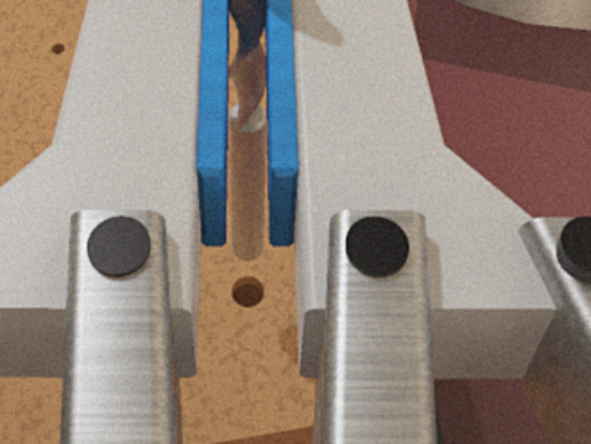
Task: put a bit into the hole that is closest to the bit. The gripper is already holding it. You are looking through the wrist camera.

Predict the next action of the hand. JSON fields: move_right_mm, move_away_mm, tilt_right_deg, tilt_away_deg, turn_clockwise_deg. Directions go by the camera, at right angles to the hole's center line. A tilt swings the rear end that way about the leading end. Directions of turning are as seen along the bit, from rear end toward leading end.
{"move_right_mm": 0.0, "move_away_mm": -0.1, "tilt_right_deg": 0, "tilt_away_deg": 0, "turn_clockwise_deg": 0}
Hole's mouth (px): [247, 291]
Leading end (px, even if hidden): [247, 248]
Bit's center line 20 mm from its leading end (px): [247, 162]
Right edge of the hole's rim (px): [264, 291]
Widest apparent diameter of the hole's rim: 33 px
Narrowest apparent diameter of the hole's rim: 31 px
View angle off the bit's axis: 29 deg
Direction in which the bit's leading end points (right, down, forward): [0.01, 0.70, 0.72]
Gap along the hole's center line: 11.9 mm
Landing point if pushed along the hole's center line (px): [247, 291]
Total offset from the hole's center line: 0.1 mm
